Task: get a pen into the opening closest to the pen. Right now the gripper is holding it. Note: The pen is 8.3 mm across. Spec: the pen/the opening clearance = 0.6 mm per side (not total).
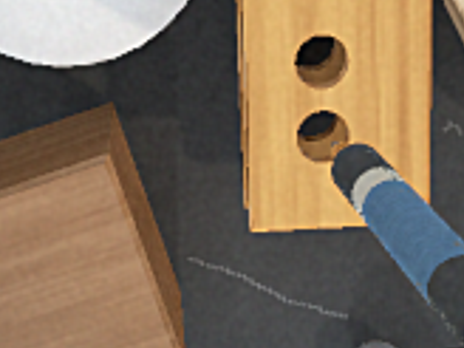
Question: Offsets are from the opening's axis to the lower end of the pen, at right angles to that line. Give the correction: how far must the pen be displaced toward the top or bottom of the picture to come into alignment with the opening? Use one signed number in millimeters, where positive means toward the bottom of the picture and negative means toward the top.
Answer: +3 mm
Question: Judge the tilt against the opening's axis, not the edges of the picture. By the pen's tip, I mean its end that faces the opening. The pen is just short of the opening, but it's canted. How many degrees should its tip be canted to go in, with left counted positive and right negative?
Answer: -5°
